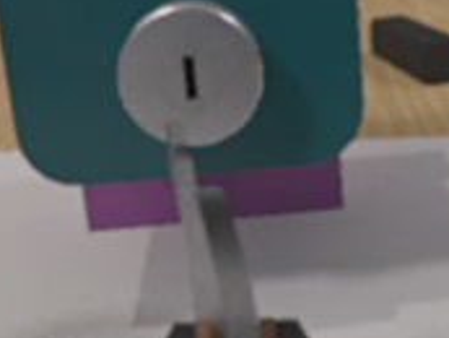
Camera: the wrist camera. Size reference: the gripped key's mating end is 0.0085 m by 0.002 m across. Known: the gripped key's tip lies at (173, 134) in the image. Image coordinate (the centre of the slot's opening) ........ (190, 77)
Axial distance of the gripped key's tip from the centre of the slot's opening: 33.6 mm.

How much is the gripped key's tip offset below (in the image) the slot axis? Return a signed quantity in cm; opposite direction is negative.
0.02

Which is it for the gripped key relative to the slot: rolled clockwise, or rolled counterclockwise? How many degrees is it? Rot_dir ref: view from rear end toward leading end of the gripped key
4° clockwise

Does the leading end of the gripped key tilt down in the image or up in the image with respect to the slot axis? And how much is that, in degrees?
12° up

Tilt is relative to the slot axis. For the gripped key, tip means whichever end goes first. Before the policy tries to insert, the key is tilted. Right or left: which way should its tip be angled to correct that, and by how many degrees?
Right, 10 degrees

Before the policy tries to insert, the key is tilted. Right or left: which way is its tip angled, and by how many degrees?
Left, 10 degrees
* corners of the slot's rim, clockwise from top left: (181, 56), (193, 55), (198, 98), (186, 99)
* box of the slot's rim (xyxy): [181, 55, 198, 99]
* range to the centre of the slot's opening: 15.3 cm
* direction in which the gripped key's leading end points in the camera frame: [-0.18, -0.42, 0.89]
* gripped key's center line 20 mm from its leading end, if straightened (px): (163, 183)
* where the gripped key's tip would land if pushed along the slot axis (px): (184, 78)
